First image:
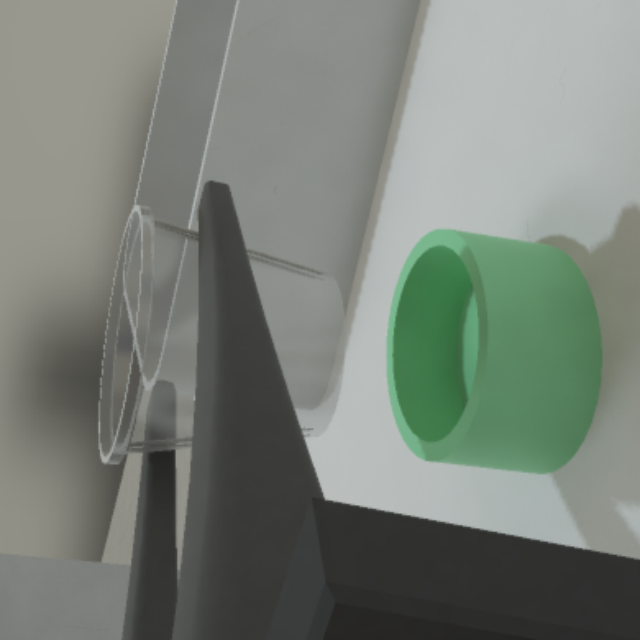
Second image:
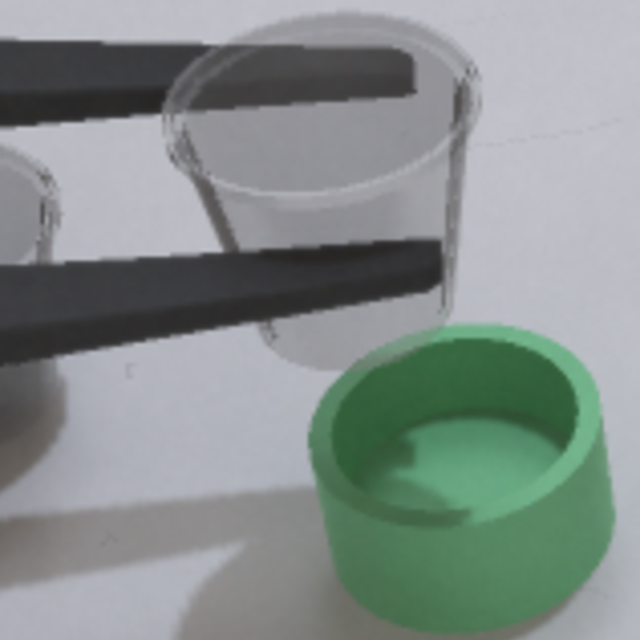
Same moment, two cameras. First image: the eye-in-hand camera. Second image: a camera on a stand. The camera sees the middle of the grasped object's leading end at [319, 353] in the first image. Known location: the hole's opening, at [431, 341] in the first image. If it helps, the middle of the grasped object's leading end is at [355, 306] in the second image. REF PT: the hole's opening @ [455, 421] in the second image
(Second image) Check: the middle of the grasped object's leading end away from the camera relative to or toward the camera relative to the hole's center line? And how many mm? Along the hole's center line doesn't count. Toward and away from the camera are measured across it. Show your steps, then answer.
The second image: leading end at [355, 306], hole at [455, 421]
The first image: leading end at [319, 353], hole at [431, 341]
Let g be the gap along the axis, d the offset away from the second image's camera, and s the offset to the right in the second image
s ≈ -10.8 mm
In the second image it looks 18.2 mm out along the axis: 0.74 g + 0.68 d + 0.01 s = 18.2
In the first image it looks 4.6 mm across the axis (down is positive): 0.87 d - 0.48 s = 4.6
Solving: g = 25.4 mm, d = -0.7 mm
Final answer: Toward, 0.7 mm
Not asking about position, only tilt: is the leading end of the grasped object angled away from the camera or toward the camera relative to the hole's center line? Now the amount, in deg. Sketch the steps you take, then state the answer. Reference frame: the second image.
Leading end at [355, 306]
30 mm back along its center line: [326, 132]
If it were straight, that would be at [322, 137]
The difference has a component of 4.2 px away from the camera
At about 4.54 px/mm, that's 4.2 / 4.54 = 0.9 mm
Its rear end leans asin(0.9 / 30) = 2° that way, so its leading end points toward the camera
Final answer: Toward, 2 degrees
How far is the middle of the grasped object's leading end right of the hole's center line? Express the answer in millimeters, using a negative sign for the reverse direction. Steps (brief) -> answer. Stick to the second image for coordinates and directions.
Leading end at [355, 306], hole at [455, 421]
Gap along the axis ≈ 25.5 mm
Pushed straight in, it lands at [381, 439]
Its miss has a component of 75.4 px left
Scale that way ≈ 7.0 px/mm
Offset = 75.4 / 7.0 = 10.8 mm
Final answer: -10.8
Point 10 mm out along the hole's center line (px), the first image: [382, 334]
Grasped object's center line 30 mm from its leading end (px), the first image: [149, 333]
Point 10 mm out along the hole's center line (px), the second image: [446, 370]
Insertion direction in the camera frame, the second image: [0.05, 0.79, 0.62]
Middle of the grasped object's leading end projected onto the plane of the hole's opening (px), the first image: [454, 371]
